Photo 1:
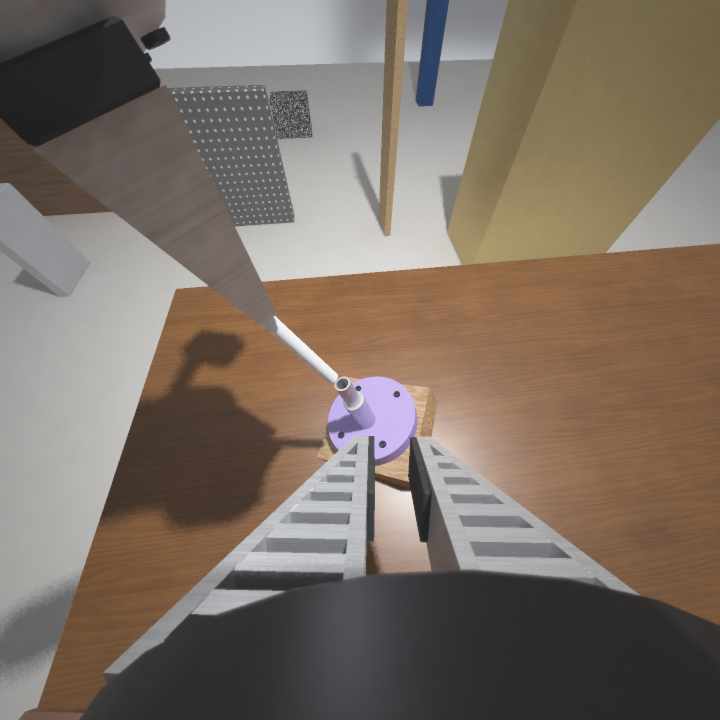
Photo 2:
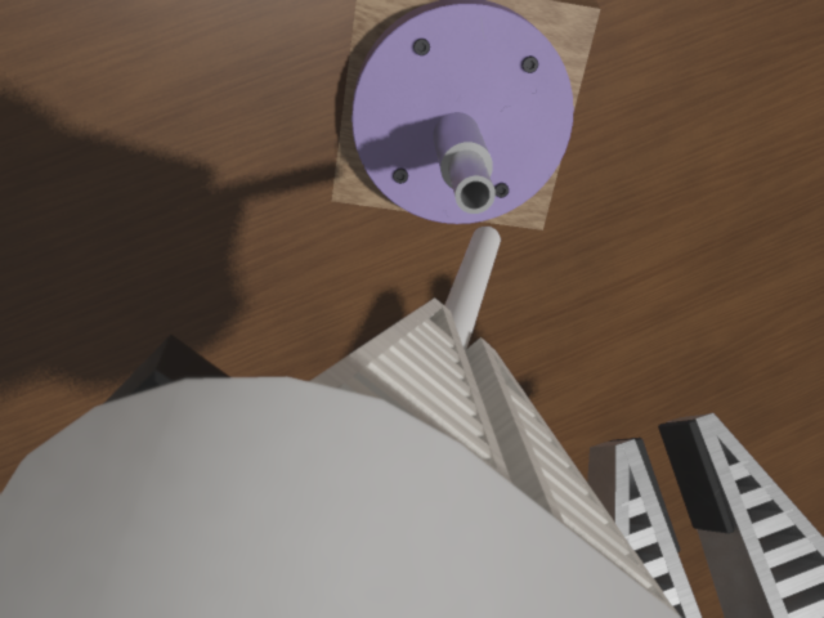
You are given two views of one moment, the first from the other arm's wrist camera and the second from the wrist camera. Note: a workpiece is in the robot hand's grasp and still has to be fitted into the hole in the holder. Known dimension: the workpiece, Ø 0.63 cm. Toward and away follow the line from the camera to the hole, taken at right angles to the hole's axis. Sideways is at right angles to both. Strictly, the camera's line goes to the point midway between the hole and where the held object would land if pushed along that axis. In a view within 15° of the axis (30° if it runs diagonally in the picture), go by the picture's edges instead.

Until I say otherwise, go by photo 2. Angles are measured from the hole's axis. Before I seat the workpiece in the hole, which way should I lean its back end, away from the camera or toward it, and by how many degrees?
Away from the camera, by 5.9 degrees.
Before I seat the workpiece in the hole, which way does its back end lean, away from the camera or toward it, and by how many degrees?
Toward the camera, by 5.9 degrees.
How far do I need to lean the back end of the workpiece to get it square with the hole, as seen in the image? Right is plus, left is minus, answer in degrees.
13.6°
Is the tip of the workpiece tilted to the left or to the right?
The tip is tilted to the right.
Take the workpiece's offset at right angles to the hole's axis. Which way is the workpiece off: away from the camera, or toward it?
away
